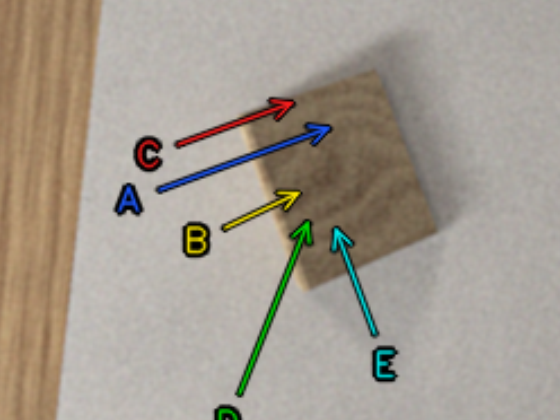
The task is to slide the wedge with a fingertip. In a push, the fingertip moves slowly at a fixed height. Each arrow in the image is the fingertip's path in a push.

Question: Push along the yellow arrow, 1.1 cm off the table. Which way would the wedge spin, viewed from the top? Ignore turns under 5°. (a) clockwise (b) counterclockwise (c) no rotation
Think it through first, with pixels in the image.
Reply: The push goes from (224, 228) to (297, 193).
In the image, it goes mostly right.
The center of mass is at (319, 182).
The push's line passes through the center of mass.
Pushing right, through the center of mass, slides it with almost no turn.
Answer: c
